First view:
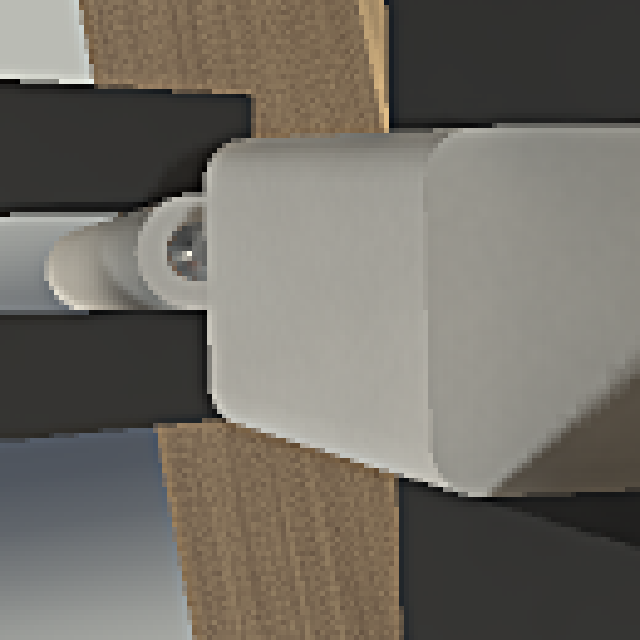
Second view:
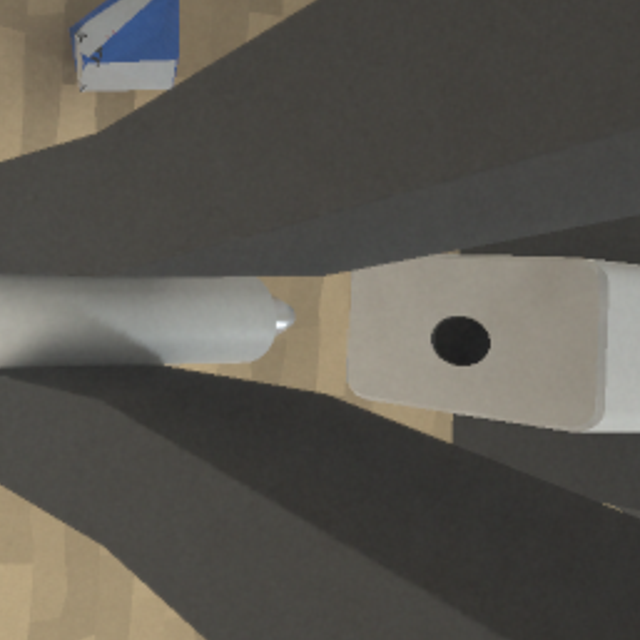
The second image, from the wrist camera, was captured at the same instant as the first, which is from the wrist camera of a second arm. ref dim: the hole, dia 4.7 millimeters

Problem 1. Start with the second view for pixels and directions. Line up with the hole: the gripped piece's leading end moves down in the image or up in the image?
Down
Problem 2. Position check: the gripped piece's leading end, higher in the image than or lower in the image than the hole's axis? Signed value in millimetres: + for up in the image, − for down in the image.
1
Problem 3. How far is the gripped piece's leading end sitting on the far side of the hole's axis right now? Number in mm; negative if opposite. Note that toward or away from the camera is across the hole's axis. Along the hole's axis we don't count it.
0
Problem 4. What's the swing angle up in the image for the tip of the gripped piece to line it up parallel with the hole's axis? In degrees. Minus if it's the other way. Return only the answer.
-4
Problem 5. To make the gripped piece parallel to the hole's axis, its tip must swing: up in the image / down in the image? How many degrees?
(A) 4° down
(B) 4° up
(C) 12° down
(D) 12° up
A
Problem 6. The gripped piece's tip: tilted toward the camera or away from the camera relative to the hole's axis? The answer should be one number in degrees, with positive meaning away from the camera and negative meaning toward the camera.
-12
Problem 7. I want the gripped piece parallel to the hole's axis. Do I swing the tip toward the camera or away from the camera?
Away
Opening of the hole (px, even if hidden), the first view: (386, 290)
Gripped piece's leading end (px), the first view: (208, 249)
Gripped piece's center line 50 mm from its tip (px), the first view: (103, 267)
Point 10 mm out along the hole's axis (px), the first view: (306, 280)
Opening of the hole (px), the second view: (459, 340)
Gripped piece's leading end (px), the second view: (284, 315)
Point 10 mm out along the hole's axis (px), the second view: (394, 337)
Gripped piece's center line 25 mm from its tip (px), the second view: (32, 318)
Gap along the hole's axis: 25 mm
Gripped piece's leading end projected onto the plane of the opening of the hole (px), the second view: (459, 327)
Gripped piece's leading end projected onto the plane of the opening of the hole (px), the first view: (387, 266)
